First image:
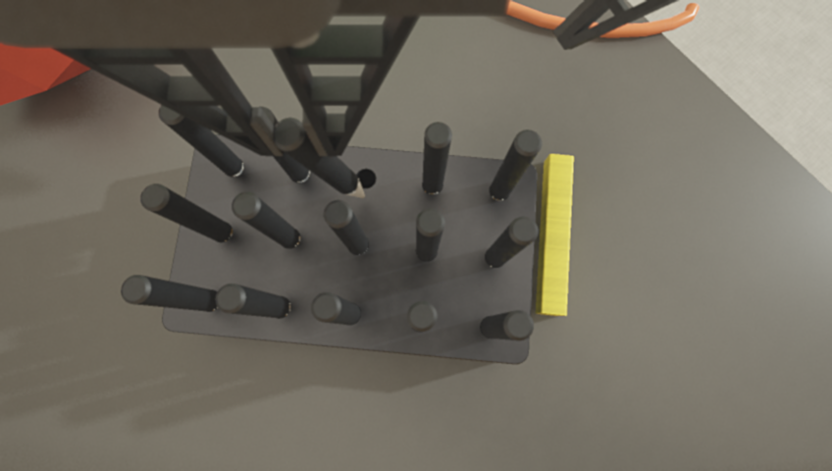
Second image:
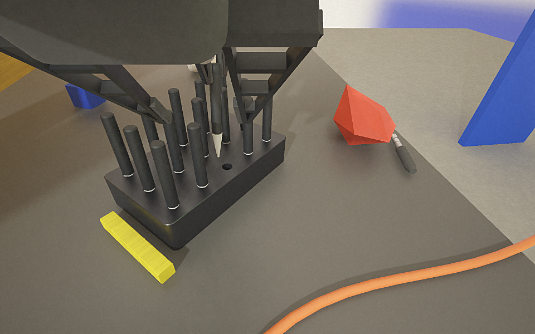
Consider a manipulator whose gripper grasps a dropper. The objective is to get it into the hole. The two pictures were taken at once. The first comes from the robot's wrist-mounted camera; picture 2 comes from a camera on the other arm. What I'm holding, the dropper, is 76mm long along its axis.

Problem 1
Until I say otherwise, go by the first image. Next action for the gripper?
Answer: Swing the dropper's top 9.1 degrees right, pivoting on its tip. Shift the dropper 3.5 mm right and 8.7 mm away from the camera. Then push it straight in.
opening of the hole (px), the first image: [365, 178]
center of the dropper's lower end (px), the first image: [362, 195]
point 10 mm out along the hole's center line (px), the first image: [363, 170]
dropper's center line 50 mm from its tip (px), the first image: [321, 161]
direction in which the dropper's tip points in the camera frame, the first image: [0.15, 0.13, 0.98]
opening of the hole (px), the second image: [227, 166]
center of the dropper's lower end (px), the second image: [218, 156]
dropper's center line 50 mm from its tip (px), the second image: [215, 98]
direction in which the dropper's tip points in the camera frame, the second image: [-0.06, 0.87, 0.50]
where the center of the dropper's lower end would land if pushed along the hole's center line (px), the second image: [218, 162]
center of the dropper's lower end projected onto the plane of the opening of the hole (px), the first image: [364, 200]
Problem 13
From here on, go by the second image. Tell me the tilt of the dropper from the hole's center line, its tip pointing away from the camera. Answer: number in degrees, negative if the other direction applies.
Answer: -8.7
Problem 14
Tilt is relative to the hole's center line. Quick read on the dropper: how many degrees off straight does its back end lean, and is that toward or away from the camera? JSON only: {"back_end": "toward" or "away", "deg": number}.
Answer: {"back_end": "away", "deg": 8.7}
